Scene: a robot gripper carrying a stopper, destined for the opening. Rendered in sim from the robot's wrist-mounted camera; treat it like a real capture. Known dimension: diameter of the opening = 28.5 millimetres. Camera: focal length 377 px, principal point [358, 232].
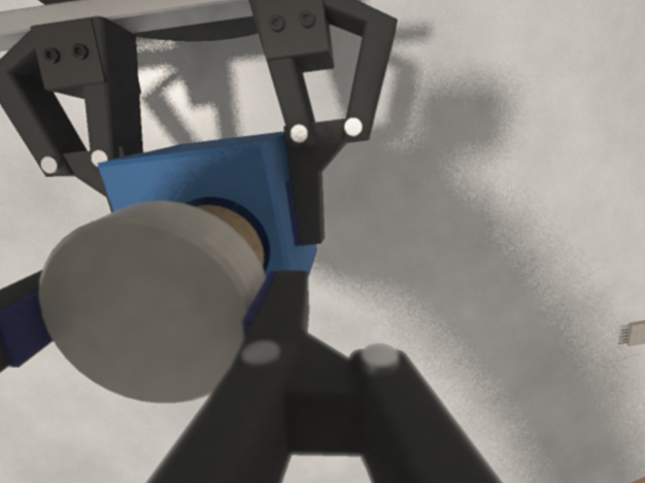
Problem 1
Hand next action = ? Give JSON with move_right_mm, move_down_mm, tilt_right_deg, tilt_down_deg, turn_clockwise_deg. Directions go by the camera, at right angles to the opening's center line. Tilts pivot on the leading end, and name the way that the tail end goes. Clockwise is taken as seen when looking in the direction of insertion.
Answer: {"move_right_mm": -0.2, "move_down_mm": -0.1, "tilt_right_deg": 0, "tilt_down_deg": 0, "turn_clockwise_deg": 0}
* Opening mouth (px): [217, 248]
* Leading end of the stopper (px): [214, 253]
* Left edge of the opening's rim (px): [165, 247]
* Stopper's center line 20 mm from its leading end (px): [178, 288]
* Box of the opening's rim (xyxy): [165, 196, 270, 294]
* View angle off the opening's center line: 30°
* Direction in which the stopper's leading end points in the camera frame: [0.01, -0.32, 0.95]
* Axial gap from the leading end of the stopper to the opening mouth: 3.2 mm
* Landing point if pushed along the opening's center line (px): [218, 248]
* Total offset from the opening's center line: 0.3 mm
